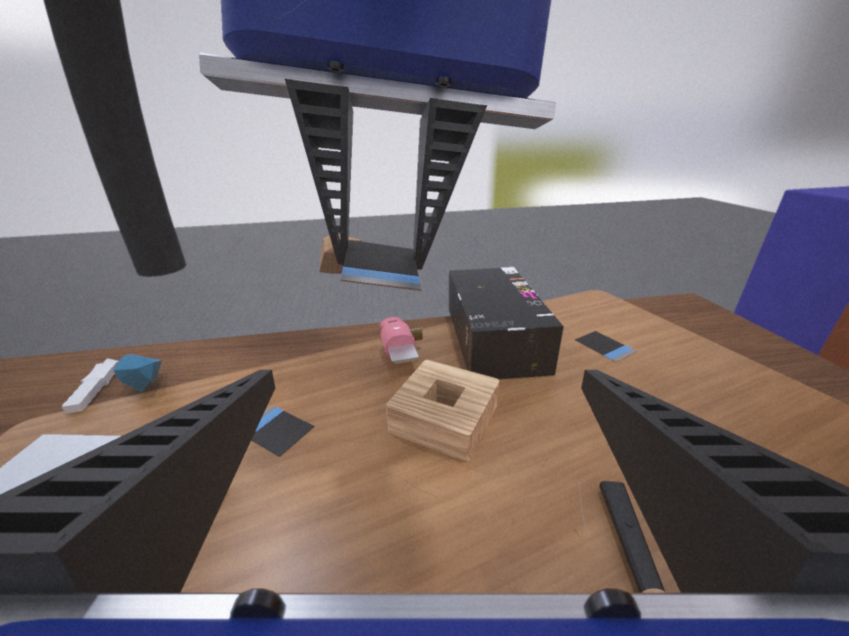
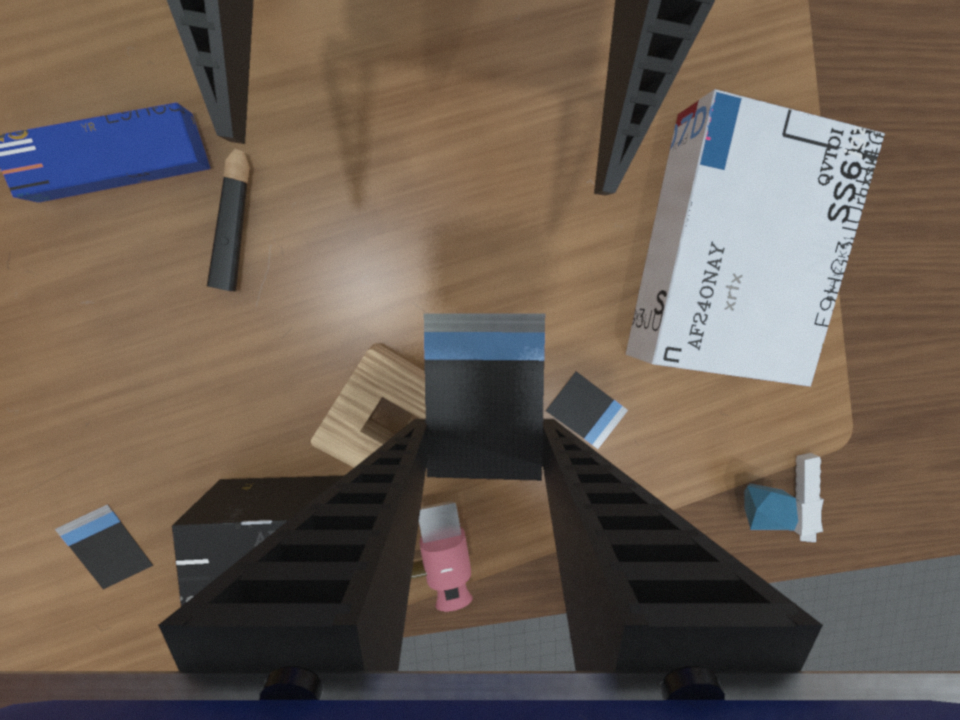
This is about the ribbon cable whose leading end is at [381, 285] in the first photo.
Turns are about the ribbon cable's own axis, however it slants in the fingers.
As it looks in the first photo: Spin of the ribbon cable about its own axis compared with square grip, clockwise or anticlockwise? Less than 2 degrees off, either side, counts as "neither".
clockwise
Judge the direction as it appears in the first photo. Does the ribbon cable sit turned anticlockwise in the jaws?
no
